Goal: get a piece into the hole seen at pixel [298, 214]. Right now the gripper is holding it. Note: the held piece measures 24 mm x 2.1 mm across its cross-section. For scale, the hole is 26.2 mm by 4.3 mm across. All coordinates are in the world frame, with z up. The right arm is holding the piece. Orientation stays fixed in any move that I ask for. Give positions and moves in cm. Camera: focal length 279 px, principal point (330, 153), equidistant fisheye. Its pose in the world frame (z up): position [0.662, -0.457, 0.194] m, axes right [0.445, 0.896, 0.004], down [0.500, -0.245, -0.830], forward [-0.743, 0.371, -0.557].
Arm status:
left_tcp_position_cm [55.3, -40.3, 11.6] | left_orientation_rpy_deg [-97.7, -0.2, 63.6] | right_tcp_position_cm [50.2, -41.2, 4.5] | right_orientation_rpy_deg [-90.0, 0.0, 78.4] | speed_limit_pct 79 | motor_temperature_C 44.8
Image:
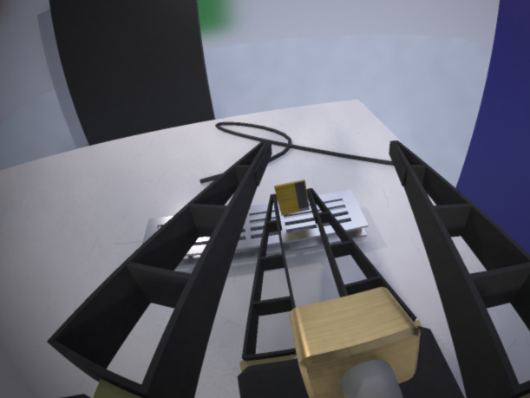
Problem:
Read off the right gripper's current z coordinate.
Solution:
4.5
